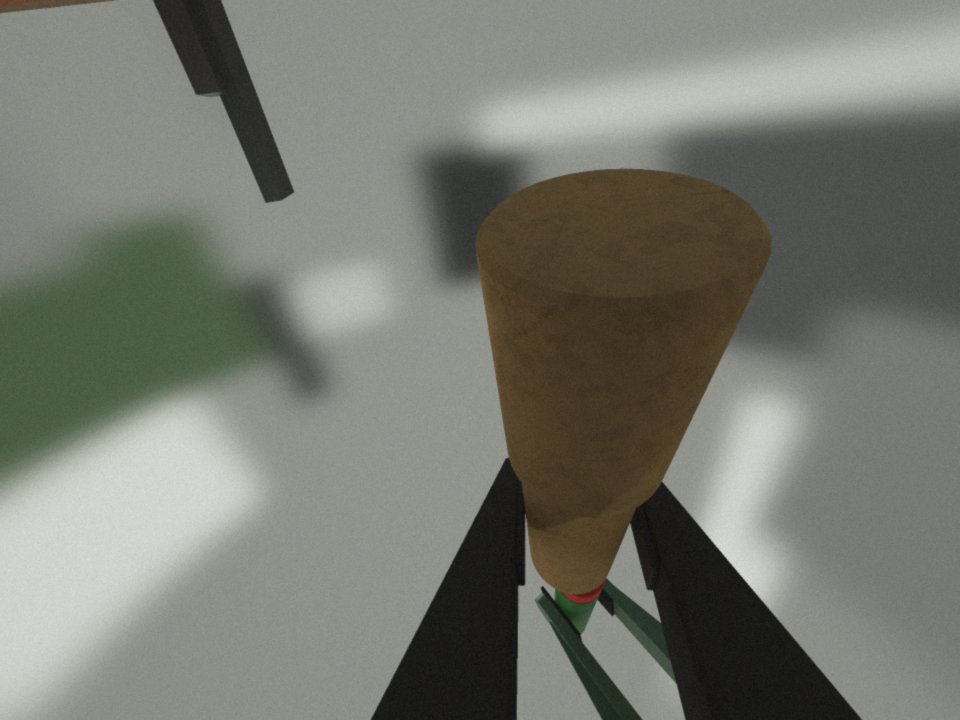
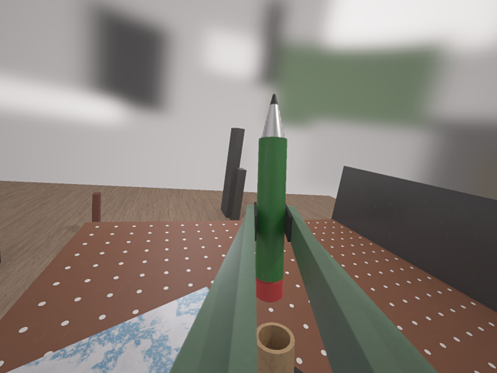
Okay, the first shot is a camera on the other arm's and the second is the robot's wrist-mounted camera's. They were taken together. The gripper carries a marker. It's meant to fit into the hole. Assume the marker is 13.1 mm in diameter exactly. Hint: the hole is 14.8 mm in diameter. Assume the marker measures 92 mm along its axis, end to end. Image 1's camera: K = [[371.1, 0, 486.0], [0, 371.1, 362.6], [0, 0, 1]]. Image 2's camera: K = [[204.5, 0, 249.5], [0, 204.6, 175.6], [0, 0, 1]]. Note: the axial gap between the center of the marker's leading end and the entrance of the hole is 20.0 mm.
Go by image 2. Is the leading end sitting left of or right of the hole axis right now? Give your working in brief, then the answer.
Leading end at (268, 295), hole at (274, 336)
Gap along the axis ≈ 20.0 mm
Pushed straight in, it lands at (267, 339)
Its miss has a component of 7.0 px left
Scale that way ≈ 2.2 px/mm
Offset = 7.0 / 2.2 = 3.2 mm
Answer: Left

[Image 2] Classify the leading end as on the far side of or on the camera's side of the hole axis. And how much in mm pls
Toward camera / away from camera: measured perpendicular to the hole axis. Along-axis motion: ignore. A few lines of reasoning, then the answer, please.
Image 2: leading end at (268, 295), hole at (274, 336)
Image 1: leading end at (580, 568), hole at (570, 547)
Let g be the gap along the axis, d the offset away from image 2's camera, and s the offset to the right in image 2
s ≈ -3.2 mm
In image 2 it looks 14.6 mm out along the axis: 0.8 g + 0.61 d + 0.01 s = 14.6
In image 1 it looks 3.4 mm across the axis (right is positive): -0.85 d - 0.52 s = 3.4
Solving: g = 19.8 mm, d = -2.0 mm
Answer: Camera's side, 2.0 mm

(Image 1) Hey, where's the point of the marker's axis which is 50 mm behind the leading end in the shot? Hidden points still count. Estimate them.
(572, 607)

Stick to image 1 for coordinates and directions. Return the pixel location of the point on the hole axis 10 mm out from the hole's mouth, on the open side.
(568, 560)

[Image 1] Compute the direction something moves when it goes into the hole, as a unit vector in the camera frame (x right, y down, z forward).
[-0.12, -0.68, -0.72]

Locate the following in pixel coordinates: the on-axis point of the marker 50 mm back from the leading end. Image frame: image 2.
(271, 185)

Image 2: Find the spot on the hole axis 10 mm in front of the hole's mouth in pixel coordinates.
(274, 314)

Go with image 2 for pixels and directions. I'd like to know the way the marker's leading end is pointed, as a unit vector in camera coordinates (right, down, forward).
[-0.03, 1.00, -0.01]

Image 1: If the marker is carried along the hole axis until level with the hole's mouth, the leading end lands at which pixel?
(586, 544)

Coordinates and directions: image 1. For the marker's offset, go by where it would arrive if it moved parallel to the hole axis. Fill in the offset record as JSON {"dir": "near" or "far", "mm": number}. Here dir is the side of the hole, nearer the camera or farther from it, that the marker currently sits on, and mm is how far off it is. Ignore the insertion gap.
{"dir": "far", "mm": 1.9}

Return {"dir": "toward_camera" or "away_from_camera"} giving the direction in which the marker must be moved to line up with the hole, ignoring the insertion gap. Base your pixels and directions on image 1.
{"dir": "toward_camera"}
